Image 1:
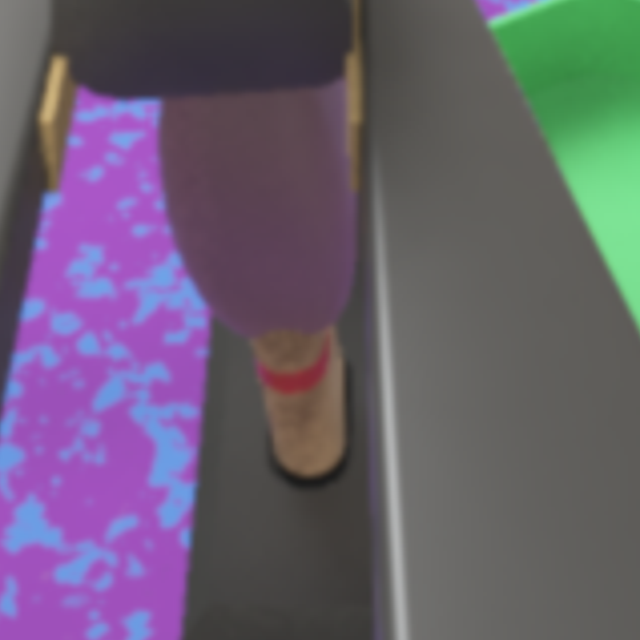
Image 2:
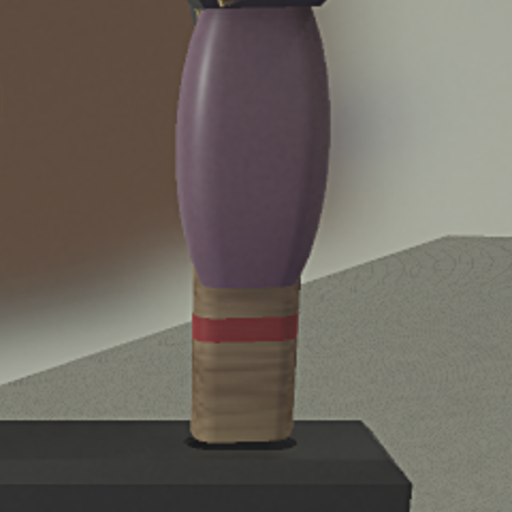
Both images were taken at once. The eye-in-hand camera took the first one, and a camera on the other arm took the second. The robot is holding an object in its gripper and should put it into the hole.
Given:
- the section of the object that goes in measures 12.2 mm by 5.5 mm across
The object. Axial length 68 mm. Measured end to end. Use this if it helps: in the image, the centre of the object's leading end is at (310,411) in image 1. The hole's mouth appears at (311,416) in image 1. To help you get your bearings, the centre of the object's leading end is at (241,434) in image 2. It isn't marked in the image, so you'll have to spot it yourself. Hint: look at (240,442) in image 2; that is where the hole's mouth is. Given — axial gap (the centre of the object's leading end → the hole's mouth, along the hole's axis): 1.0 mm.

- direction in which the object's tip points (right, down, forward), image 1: [0.10, 0.70, 0.70]
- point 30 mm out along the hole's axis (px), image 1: (292,193)
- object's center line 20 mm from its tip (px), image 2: (247,266)
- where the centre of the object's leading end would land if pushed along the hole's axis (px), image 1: (311,417)
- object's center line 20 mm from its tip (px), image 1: (281,264)
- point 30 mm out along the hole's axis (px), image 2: (251,180)
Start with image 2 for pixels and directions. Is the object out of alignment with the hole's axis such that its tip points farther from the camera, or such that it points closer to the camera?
farther
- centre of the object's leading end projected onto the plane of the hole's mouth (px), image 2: (241,442)
